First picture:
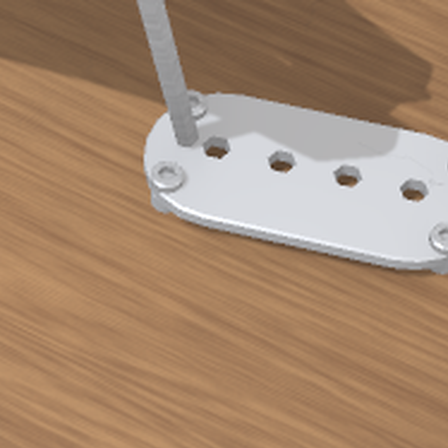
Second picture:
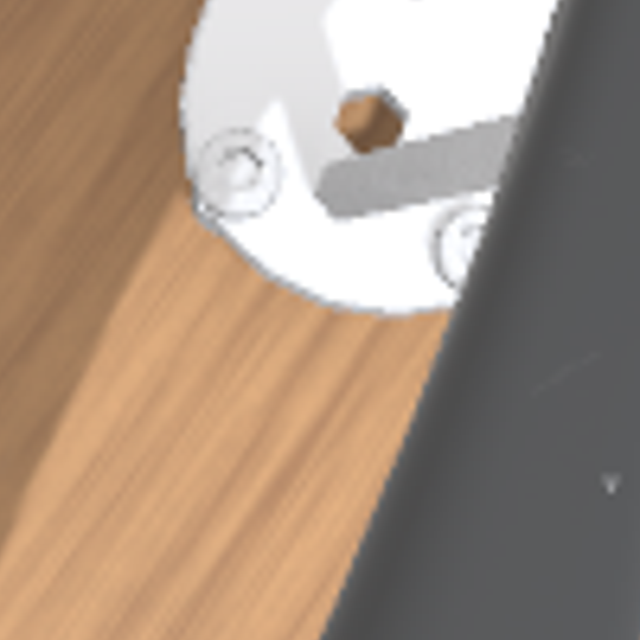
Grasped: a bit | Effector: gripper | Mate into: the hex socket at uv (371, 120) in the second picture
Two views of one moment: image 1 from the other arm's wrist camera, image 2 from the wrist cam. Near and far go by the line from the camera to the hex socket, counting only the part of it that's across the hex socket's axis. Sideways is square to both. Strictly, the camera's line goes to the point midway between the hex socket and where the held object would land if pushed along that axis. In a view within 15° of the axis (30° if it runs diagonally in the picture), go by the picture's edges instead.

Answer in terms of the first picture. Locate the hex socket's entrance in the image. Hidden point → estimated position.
(216, 147)
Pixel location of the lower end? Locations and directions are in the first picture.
(187, 137)
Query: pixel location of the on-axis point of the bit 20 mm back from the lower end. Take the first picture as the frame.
(168, 68)
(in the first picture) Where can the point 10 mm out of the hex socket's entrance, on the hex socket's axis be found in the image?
(219, 104)
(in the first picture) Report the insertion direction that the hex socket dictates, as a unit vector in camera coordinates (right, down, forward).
[0.00, 0.42, 0.91]
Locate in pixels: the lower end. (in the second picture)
(345, 190)
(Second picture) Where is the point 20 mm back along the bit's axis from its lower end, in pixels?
(444, 166)
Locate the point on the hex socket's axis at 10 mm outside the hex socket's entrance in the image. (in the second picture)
(392, 73)
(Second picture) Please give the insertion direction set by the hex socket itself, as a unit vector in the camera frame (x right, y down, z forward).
[-0.25, 0.38, 0.89]
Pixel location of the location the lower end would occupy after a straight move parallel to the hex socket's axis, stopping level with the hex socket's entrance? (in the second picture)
(344, 193)
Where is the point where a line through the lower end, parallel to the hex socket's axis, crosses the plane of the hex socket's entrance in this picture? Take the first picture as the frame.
(187, 140)
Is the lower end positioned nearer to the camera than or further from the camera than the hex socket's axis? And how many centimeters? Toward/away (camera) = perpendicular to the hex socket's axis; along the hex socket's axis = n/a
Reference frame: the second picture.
0.50 cm nearer
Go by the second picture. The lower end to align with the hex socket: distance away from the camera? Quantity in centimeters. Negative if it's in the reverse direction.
+0.50
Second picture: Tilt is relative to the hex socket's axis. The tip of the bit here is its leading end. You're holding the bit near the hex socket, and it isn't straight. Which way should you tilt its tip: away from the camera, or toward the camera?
toward
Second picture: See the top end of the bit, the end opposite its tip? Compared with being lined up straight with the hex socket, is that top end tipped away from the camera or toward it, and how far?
Toward the camera, 6.1 degrees.
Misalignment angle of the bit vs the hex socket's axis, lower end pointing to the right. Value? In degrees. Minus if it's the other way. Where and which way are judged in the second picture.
-13.0
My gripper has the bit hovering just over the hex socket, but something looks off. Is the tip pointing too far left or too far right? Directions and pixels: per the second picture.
Too far left.
